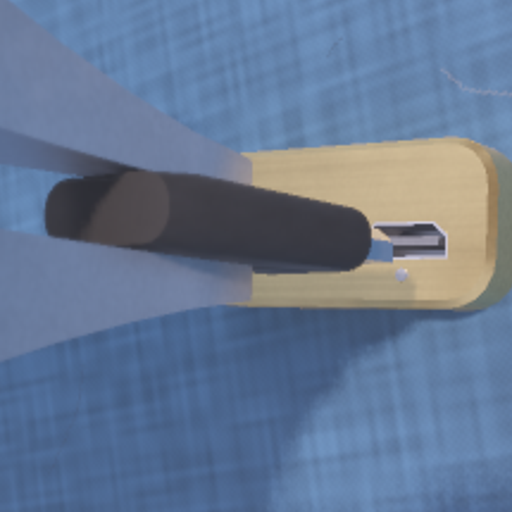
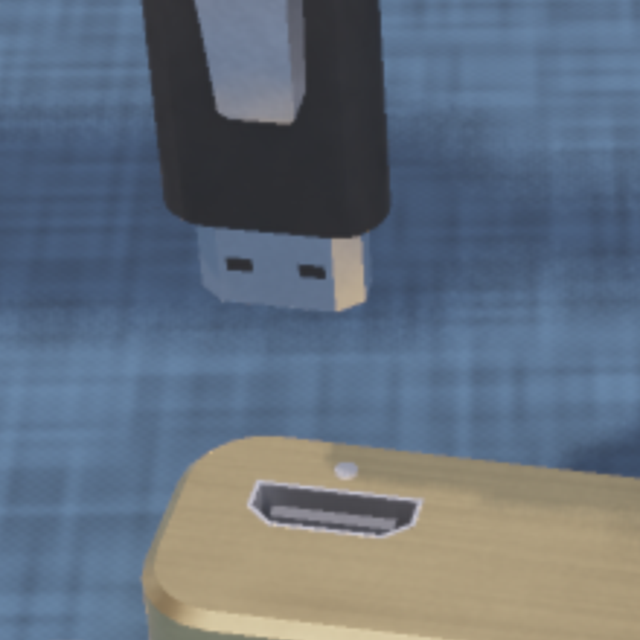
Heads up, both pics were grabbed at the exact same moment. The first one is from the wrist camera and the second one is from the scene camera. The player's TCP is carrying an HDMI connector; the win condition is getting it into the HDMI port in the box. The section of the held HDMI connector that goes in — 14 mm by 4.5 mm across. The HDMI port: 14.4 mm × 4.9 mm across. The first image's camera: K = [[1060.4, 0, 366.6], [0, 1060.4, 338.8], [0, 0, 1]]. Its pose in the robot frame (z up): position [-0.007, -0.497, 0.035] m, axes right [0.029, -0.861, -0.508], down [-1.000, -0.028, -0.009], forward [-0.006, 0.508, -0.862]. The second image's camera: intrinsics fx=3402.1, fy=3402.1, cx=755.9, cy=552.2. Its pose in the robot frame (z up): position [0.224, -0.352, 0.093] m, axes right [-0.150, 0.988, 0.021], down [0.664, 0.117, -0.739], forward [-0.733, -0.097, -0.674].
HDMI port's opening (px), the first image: (403, 240)
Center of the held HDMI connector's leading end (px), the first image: (347, 247)
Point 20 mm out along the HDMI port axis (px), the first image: (333, 227)
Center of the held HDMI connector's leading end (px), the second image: (285, 292)
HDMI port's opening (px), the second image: (332, 510)
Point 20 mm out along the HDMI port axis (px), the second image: (317, 333)
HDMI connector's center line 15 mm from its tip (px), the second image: (273, 147)
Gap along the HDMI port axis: 22 mm
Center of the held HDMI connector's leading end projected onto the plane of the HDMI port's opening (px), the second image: (302, 484)
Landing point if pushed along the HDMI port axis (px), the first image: (422, 259)
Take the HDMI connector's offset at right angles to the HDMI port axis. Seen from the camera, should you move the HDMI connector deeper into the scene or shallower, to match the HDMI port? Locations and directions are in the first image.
Deeper
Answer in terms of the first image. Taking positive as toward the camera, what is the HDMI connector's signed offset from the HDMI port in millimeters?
+4 mm
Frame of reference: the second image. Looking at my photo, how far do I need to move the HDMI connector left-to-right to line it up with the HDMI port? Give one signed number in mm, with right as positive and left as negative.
+2 mm
